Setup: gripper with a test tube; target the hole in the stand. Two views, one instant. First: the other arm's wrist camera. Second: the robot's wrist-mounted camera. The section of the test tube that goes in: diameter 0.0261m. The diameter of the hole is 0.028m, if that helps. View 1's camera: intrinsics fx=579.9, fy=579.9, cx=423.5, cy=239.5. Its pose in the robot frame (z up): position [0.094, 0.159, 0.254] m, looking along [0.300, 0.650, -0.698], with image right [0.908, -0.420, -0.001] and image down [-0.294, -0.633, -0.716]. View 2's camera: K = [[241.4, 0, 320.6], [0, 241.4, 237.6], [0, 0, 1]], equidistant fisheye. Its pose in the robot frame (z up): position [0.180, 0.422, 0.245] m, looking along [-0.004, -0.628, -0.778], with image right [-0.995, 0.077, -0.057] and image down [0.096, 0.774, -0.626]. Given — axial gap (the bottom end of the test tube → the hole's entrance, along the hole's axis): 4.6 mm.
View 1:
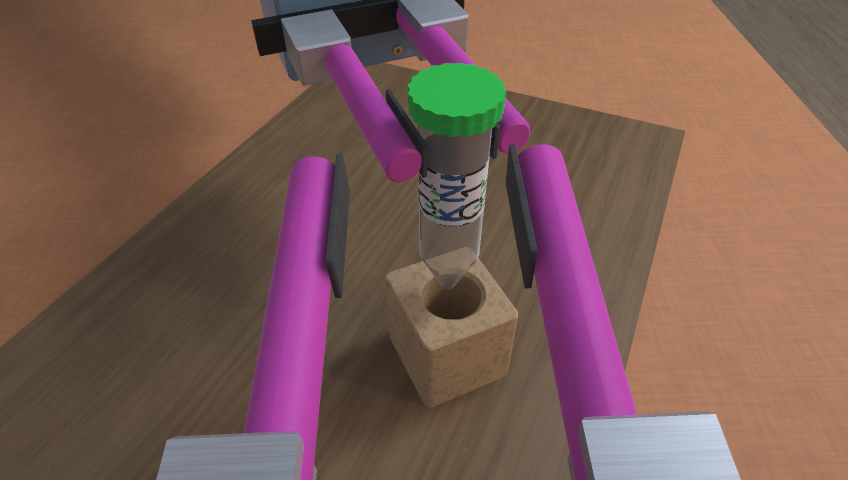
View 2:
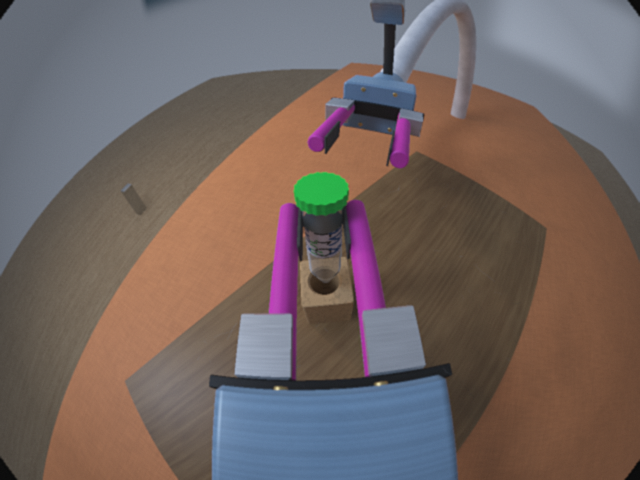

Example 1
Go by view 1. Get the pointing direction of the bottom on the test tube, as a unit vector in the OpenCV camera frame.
[0.00, 0.68, 0.73]
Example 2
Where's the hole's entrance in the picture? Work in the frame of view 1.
[451, 293]
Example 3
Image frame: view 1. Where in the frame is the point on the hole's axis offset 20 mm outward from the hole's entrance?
[453, 263]
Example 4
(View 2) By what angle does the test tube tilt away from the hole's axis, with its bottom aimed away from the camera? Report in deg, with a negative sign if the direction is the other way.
-2
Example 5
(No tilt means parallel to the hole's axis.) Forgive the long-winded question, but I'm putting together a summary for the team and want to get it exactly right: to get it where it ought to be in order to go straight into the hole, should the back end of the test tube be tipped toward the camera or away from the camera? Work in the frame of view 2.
Toward
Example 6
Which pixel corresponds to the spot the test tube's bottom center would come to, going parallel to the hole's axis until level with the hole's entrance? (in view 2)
[326, 282]
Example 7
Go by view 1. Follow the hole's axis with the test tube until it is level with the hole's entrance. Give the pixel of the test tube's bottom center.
[447, 290]
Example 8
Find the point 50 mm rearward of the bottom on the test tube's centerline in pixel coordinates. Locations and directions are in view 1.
[451, 204]
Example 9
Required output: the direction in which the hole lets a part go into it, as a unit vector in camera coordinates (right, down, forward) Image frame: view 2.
[0.06, 0.63, 0.78]
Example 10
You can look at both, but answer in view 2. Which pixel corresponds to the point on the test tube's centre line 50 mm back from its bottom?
[324, 244]
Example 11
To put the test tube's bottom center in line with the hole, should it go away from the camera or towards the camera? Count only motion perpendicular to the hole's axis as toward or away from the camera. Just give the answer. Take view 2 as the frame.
away
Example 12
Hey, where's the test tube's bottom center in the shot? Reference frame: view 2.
[325, 280]
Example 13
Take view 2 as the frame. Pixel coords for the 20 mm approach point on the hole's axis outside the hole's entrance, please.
[323, 269]
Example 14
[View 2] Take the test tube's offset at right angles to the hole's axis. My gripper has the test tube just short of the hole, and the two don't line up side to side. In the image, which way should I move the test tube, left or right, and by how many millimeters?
Left, 1.0 mm
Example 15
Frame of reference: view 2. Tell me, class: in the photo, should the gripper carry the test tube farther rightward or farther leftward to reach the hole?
It should carry it farther leftward.
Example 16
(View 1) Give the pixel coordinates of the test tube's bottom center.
[447, 283]
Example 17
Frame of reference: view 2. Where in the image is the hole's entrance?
[324, 280]
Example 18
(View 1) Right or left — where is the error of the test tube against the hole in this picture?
Left
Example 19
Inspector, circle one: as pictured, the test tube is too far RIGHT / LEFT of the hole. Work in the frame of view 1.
Left
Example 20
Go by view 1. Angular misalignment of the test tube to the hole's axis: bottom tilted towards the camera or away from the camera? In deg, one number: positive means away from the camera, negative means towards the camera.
3
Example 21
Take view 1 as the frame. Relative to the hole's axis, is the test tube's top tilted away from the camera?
no
